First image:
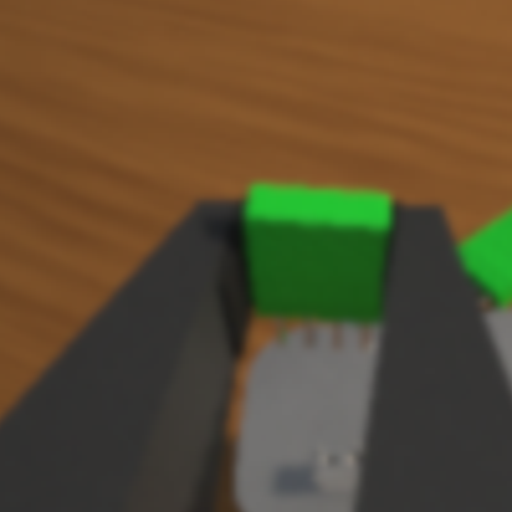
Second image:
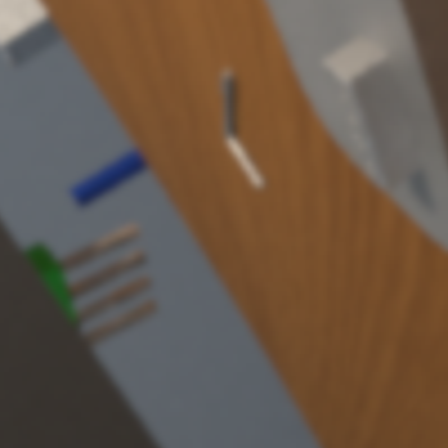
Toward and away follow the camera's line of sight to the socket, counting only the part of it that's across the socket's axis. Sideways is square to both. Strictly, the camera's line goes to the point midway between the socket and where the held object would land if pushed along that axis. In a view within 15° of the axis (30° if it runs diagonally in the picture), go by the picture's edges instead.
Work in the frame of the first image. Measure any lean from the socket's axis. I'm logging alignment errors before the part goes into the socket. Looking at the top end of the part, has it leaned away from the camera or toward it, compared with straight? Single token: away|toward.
toward
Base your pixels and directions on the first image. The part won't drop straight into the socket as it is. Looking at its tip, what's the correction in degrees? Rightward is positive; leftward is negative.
+8.2°
